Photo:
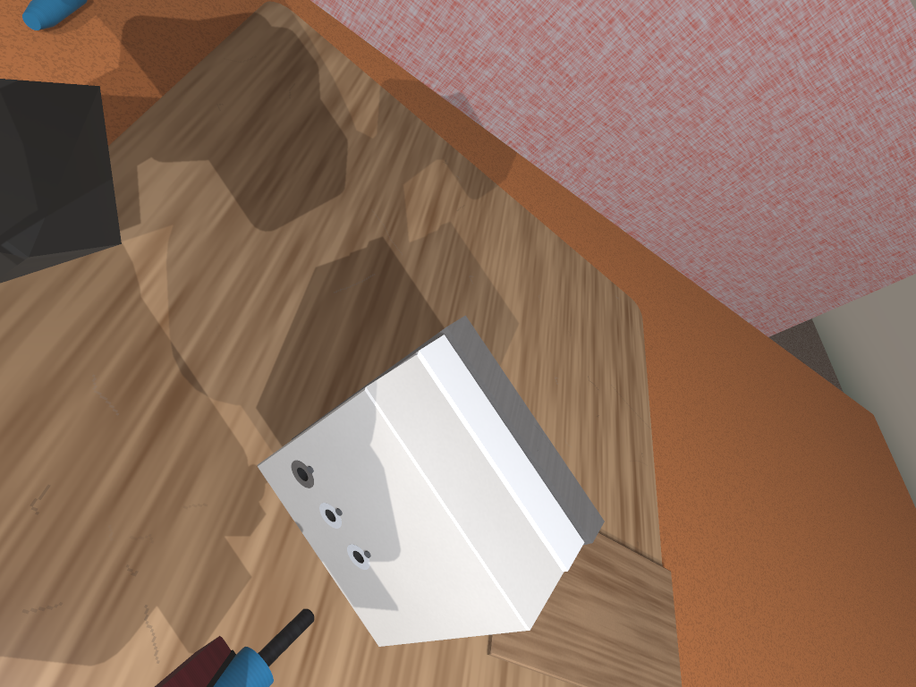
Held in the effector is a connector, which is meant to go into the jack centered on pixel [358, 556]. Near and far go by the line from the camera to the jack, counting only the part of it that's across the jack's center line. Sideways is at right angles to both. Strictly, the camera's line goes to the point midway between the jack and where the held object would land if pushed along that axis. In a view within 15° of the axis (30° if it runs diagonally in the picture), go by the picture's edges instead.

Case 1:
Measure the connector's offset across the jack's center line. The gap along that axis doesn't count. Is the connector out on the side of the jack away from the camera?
No

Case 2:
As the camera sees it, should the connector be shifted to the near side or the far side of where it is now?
the far side

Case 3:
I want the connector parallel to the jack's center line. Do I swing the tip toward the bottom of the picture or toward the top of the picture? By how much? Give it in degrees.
0°

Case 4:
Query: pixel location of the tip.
(310, 613)

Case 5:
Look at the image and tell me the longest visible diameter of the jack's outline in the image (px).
15 px

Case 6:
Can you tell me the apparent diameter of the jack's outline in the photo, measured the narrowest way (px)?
8 px

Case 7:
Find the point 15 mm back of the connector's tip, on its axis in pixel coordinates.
(253, 669)

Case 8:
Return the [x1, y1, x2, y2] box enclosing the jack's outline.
[352, 550, 364, 563]

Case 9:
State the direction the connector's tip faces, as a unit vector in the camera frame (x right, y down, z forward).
[0.54, -0.37, 0.76]

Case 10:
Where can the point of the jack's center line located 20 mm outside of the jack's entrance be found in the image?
(298, 615)

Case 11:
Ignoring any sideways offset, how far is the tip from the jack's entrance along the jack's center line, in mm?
20.4 mm

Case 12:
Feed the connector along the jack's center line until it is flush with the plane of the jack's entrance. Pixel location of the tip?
(371, 552)

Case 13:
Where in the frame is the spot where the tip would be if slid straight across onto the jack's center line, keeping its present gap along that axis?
(297, 616)
